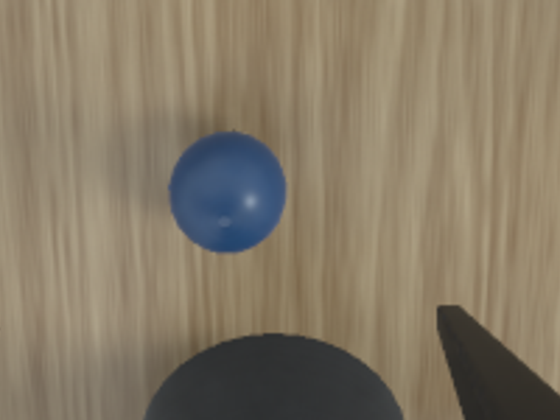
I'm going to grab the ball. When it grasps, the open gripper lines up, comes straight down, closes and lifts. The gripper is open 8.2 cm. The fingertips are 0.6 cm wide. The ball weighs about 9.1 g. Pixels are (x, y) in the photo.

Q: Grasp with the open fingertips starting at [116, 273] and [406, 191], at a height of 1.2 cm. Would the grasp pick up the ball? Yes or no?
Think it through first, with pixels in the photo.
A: Way in: clear.
The fingers overlap it by 1.2 cm from their tips.
They meet a corner or a slope.
That's too steep for friction to hold.
Answer: No
